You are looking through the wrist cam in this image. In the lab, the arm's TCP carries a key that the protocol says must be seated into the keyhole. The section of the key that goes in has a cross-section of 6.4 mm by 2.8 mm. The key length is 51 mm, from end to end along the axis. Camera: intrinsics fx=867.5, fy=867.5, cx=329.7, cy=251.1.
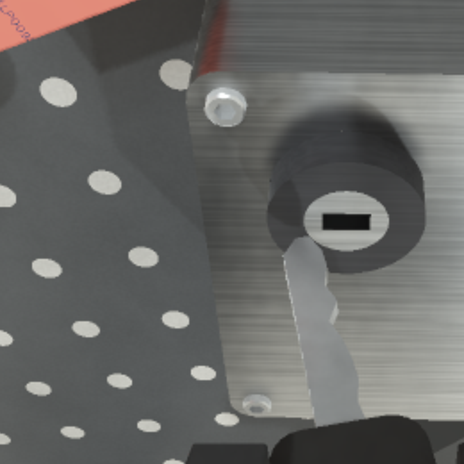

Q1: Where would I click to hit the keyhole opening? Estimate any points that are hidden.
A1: (346, 221)

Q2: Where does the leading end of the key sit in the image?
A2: (302, 243)

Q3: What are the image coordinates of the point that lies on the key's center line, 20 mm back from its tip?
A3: (326, 353)

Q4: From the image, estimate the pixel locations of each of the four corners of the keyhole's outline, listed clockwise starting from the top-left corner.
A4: (322, 213), (370, 213), (369, 230), (322, 229)

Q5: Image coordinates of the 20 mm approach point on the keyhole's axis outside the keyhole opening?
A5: (345, 332)

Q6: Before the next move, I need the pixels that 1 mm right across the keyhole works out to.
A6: 6.9

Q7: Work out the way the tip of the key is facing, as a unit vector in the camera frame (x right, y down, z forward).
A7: [-0.18, -0.72, 0.67]

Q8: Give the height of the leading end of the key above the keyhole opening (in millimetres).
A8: 2.3

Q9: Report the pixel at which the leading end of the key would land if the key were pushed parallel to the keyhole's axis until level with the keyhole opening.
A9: (303, 232)

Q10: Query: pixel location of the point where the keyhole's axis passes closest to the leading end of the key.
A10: (346, 233)

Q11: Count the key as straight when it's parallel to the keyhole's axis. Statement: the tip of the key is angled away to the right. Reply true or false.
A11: false

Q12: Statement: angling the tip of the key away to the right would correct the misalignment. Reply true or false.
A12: true

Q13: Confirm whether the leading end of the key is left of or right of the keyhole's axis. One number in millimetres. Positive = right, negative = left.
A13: -6.3

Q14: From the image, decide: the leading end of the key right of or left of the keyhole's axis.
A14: left

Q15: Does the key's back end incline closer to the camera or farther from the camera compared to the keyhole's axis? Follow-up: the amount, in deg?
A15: 0.8° closer

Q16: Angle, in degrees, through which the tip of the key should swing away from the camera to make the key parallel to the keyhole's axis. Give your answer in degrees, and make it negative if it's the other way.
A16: -0.8

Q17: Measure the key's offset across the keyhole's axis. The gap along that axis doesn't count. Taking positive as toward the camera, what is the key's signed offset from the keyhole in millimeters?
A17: -2.5 mm

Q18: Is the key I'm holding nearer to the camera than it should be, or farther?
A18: It's farther than it should be.
